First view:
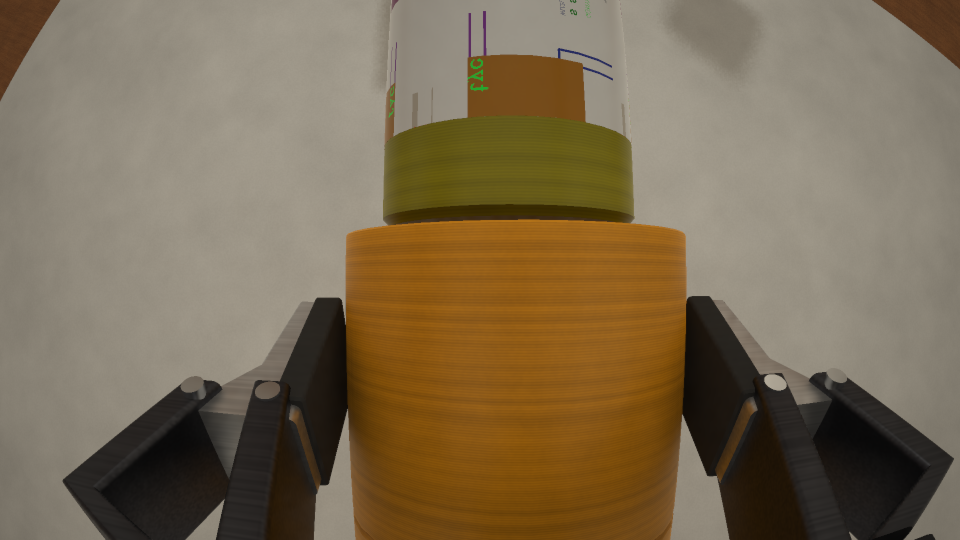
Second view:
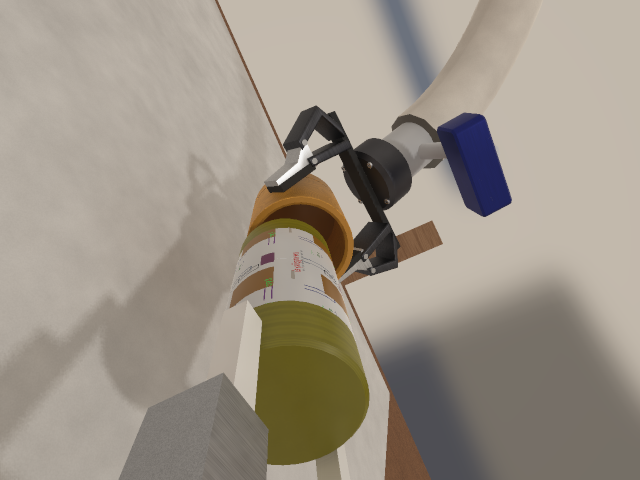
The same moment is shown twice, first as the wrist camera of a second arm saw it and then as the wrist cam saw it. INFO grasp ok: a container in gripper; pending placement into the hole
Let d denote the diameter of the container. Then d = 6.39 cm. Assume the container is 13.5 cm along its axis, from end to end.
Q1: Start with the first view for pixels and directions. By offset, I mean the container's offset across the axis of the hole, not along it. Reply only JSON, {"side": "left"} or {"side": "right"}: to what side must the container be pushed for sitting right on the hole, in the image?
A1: {"side": "right"}

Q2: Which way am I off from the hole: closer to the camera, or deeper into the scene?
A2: Deeper into the scene.
